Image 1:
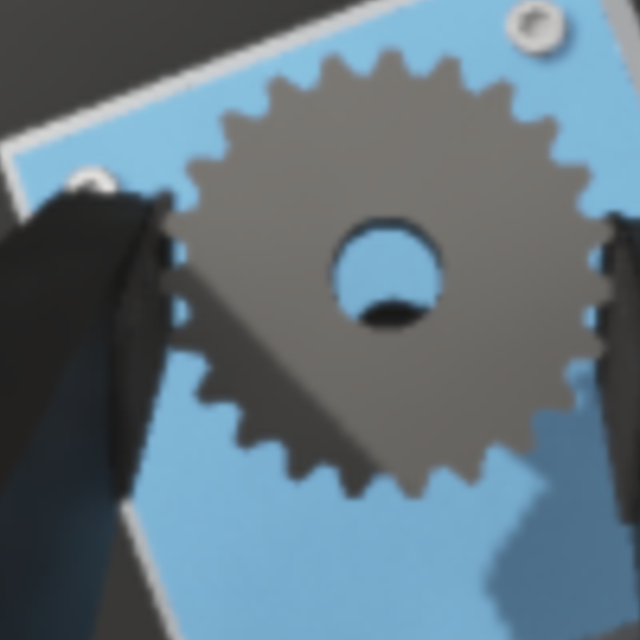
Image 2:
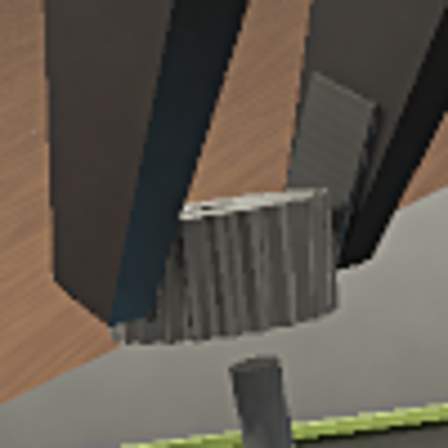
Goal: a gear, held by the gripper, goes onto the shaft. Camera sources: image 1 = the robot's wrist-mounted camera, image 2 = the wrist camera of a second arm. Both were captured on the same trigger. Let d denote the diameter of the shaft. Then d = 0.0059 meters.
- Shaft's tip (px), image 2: [254, 363]

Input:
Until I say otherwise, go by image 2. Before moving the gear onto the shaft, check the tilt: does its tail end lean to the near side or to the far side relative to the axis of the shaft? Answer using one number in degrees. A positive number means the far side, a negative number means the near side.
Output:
4

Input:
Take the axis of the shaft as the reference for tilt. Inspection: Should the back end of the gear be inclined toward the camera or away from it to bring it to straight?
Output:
The back end should be inclined 4° toward the camera.
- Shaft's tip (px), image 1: [392, 342]
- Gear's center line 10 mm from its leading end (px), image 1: [387, 275]
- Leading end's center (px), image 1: [386, 280]
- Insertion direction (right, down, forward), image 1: [0.09, 0.24, 0.97]
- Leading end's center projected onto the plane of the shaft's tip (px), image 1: [394, 283]

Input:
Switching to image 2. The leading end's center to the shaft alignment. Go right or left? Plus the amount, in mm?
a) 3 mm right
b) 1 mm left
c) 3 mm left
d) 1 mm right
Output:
a
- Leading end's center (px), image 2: [223, 322]

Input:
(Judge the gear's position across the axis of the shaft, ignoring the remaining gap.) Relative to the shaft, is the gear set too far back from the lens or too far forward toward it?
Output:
Too far back from the lens, 3 mm.

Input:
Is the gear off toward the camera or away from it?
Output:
away
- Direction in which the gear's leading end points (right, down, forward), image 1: [-0.02, 0.24, 0.97]
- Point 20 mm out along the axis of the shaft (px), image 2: [222, 188]
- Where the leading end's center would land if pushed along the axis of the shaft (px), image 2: [230, 362]
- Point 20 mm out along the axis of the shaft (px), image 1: [356, 342]

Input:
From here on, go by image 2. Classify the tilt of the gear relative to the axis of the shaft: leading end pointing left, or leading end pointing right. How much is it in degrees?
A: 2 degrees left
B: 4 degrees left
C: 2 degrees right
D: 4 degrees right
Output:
B

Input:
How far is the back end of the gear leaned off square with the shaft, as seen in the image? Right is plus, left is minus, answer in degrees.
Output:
4°
